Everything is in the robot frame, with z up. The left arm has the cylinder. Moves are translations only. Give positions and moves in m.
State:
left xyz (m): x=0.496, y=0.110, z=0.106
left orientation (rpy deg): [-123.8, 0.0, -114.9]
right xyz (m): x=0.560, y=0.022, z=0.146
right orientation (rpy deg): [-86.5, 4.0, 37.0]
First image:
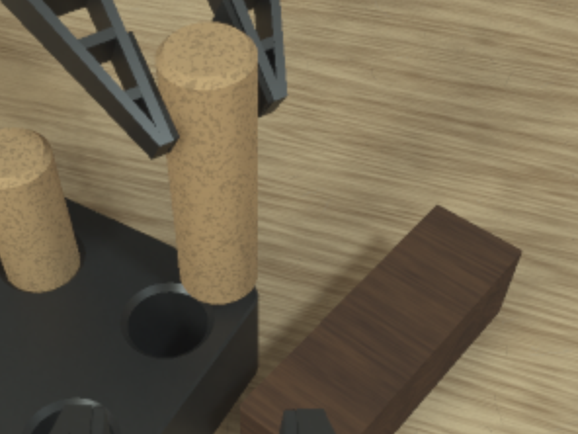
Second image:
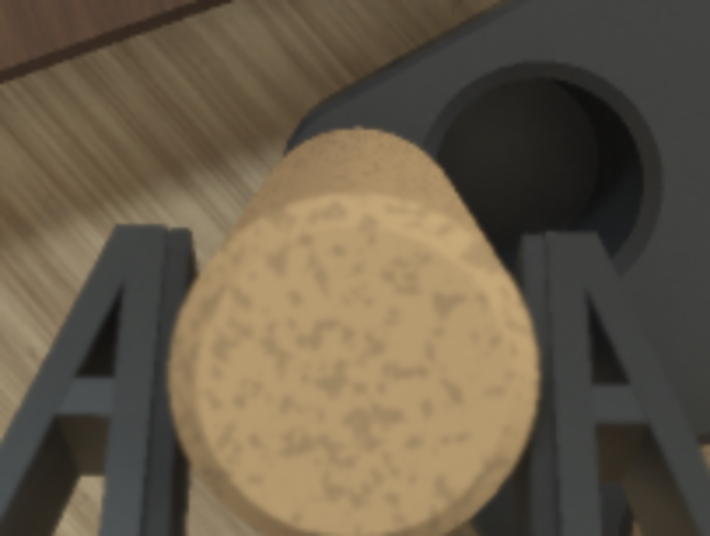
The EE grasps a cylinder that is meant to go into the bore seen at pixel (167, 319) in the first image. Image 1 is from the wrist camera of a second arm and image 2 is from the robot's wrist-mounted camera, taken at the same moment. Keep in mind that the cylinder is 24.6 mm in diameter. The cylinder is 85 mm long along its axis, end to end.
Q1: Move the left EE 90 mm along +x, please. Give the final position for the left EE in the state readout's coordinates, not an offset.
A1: x=0.586, y=0.110, z=0.106

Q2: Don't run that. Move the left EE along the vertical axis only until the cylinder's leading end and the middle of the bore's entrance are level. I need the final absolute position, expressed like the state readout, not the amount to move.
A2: x=0.496, y=0.110, z=0.105
